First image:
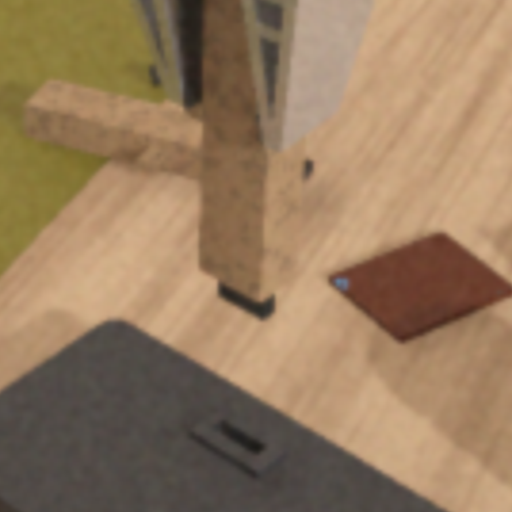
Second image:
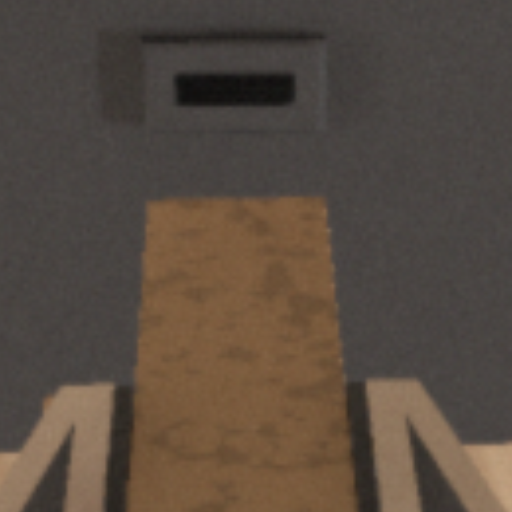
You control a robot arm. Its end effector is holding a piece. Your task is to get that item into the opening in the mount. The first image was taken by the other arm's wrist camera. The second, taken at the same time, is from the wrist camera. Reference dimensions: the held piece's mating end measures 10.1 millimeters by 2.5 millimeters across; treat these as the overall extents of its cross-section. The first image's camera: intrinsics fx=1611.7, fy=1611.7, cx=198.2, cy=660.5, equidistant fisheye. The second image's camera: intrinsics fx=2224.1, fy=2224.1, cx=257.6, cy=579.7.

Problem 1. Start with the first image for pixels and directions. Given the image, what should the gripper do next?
It's lined up and straight, so guide it straight in.
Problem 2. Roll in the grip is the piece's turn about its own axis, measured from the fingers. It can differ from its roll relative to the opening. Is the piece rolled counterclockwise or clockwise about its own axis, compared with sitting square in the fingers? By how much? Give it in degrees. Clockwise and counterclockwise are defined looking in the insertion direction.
0°
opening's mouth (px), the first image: (239, 437)
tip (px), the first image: (245, 306)
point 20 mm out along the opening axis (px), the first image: (243, 350)
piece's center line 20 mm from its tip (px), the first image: (250, 206)
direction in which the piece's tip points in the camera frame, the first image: [-0.02, 0.63, 0.78]
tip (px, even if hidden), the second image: (236, 220)
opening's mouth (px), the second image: (234, 89)
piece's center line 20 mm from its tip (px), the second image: (238, 334)
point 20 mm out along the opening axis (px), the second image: (236, 174)
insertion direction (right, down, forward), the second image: [-0.02, -0.53, 0.85]
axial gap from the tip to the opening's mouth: 29.5 mm
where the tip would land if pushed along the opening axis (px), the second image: (234, 89)
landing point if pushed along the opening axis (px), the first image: (239, 437)
